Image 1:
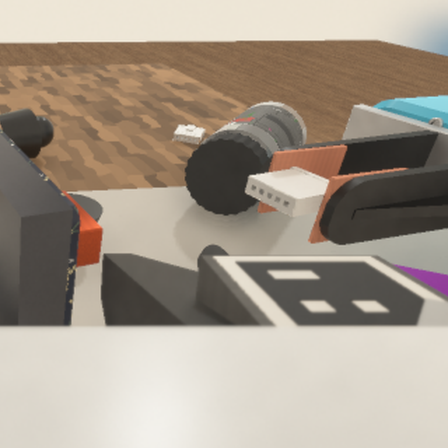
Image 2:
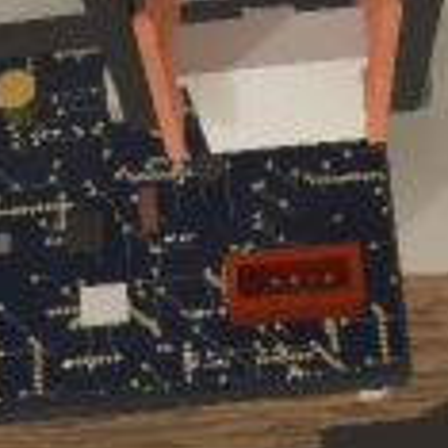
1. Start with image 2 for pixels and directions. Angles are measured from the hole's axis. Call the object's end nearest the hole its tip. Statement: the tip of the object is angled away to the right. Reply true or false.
true
